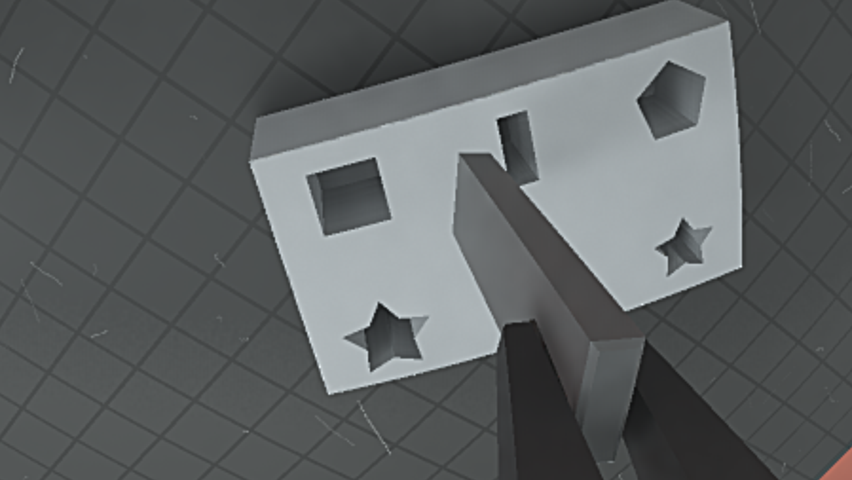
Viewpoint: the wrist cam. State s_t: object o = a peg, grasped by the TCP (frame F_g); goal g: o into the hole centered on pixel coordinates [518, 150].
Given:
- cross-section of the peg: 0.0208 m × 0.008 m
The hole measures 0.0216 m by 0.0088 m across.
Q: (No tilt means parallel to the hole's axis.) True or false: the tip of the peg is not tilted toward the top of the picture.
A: True
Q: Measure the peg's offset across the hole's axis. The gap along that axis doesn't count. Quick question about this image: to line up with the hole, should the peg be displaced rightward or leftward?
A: It should be displaced rightward.
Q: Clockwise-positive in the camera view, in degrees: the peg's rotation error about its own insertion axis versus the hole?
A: 16.9°
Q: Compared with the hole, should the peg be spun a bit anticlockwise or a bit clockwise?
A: anticlockwise
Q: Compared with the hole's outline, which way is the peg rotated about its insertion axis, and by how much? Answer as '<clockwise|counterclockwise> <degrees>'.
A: clockwise 16.9
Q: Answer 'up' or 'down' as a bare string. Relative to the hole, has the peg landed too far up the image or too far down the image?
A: down
